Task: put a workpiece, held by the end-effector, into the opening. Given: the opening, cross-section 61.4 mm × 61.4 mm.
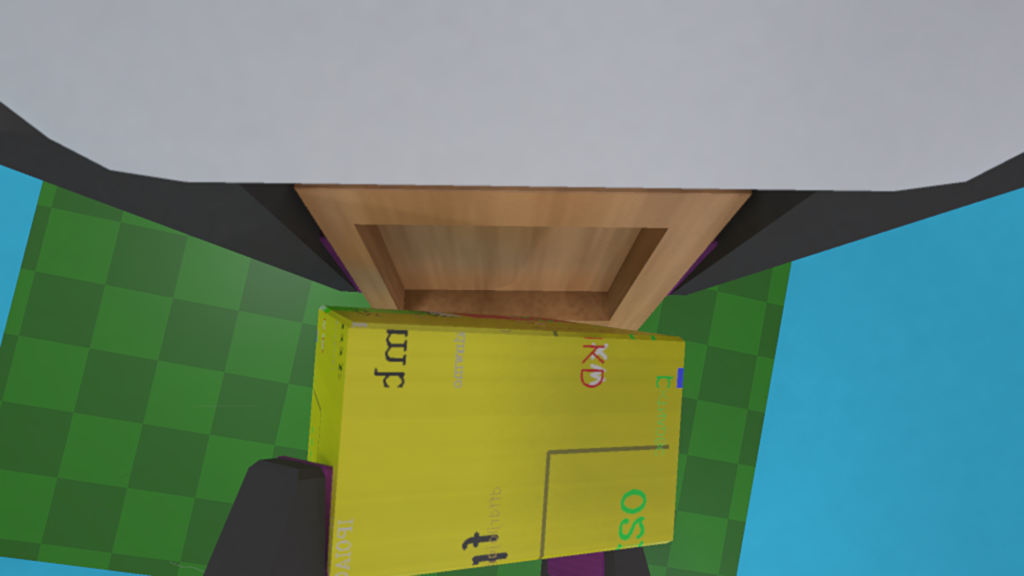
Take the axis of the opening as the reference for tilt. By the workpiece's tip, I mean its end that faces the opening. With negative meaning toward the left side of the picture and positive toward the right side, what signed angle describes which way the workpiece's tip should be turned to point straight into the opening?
-3°

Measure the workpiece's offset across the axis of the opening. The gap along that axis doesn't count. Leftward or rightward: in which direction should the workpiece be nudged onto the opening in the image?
Rightward

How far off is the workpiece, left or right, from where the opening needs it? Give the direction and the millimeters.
7.0 mm left

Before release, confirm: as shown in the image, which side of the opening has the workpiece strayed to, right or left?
Left

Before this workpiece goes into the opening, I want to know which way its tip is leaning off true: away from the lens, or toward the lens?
Toward the lens

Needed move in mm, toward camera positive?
-16.1 mm

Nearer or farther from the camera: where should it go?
farther

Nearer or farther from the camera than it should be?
nearer
